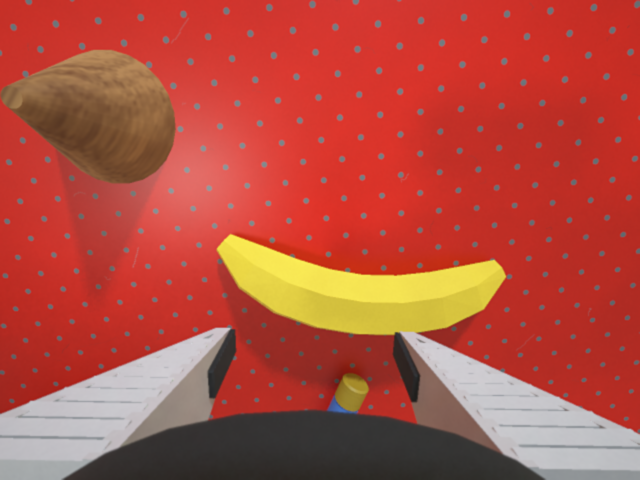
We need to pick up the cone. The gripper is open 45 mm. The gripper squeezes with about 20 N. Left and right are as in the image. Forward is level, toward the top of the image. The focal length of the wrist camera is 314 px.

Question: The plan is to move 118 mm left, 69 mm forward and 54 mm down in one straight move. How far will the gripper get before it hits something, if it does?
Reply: About 129 mm
